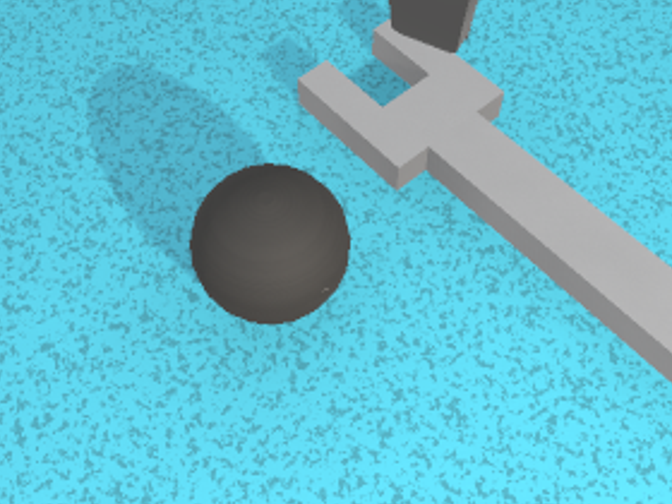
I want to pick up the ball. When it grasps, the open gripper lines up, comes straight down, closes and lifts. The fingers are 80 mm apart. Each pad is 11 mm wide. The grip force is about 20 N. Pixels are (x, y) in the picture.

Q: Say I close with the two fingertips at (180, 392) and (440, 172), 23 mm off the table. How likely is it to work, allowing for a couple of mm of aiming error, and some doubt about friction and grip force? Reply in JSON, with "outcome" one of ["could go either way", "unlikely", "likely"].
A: {"outcome": "could go either way"}
